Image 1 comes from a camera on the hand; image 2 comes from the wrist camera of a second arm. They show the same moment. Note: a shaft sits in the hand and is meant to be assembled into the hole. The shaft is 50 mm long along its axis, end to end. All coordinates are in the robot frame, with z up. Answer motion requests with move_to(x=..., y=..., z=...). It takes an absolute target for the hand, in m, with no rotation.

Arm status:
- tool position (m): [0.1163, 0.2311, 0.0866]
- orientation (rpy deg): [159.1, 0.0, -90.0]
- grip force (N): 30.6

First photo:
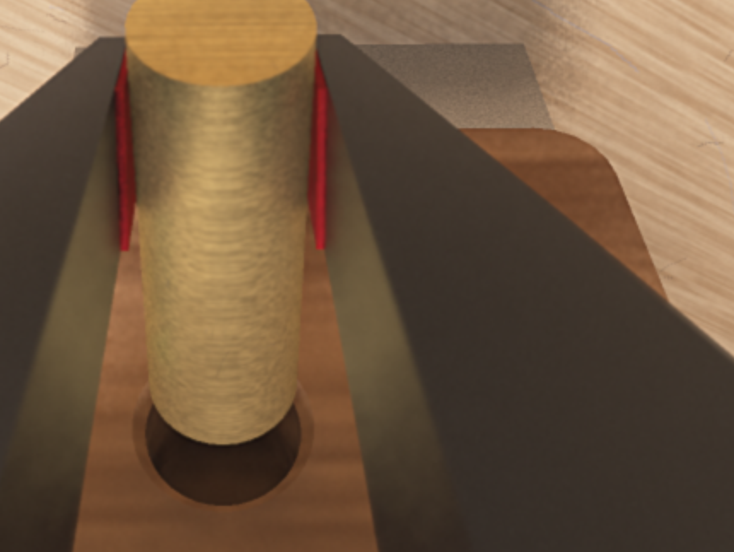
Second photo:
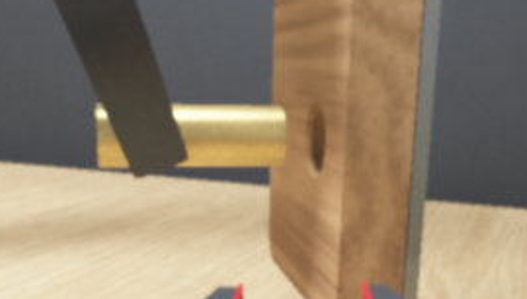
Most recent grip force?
30.6 N

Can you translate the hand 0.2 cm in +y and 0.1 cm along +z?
move_to(x=0.1163, y=0.2331, z=0.0876)
